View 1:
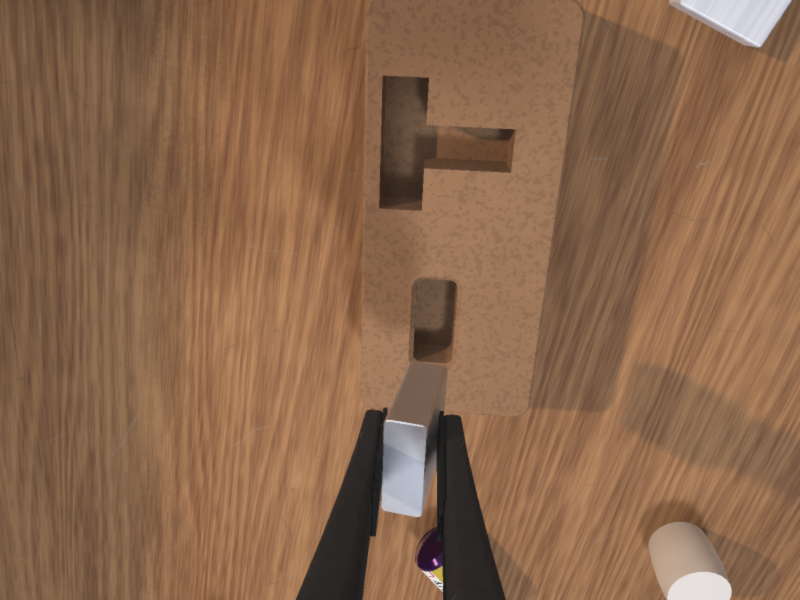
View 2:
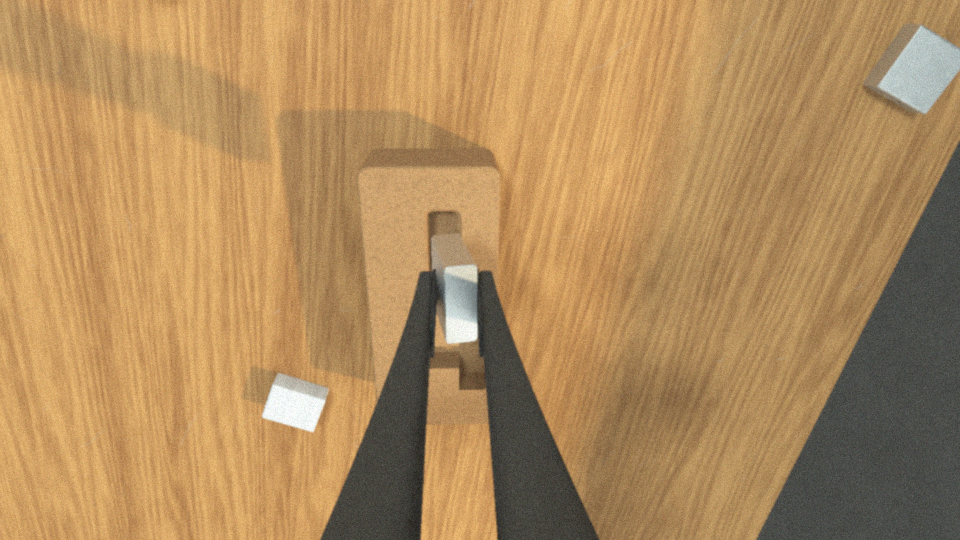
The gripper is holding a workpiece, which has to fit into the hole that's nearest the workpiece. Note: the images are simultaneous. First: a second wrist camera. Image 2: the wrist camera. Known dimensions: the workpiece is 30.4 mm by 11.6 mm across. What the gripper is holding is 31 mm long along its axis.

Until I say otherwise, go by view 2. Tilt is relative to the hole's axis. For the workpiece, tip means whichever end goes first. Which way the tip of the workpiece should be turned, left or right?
It should be turned to the right.
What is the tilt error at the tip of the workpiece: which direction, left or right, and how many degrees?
Left, 10°
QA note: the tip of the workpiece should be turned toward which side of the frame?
Right
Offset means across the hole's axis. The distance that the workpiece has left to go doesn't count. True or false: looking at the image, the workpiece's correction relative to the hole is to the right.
False
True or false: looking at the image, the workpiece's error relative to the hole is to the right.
True
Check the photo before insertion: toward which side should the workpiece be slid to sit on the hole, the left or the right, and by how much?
The left, 1.8 mm
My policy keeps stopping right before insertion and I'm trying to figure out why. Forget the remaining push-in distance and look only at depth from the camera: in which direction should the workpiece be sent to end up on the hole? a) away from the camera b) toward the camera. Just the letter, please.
a
